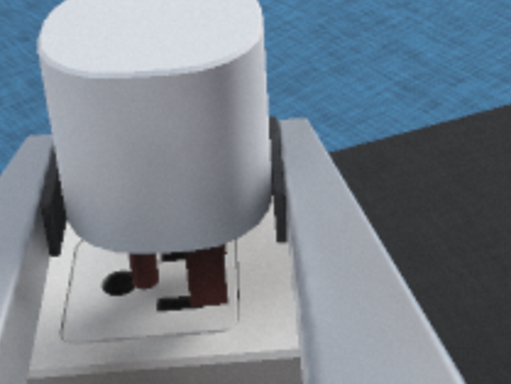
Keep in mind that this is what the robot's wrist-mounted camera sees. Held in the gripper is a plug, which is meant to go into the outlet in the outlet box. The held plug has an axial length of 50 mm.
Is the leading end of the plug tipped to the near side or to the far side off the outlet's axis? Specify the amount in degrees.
0 degrees
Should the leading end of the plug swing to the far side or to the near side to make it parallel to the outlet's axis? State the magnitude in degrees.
0 degrees
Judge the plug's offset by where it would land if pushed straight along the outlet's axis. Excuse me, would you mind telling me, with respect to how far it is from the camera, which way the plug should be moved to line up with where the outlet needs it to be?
Farther from the camera
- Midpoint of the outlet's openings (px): [152, 280]
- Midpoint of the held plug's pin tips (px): [179, 279]
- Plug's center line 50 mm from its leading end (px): [150, 23]
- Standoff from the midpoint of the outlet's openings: 3.3 mm
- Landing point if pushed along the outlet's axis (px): [181, 294]
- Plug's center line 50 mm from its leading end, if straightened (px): [141, 23]
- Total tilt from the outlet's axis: 2 degrees
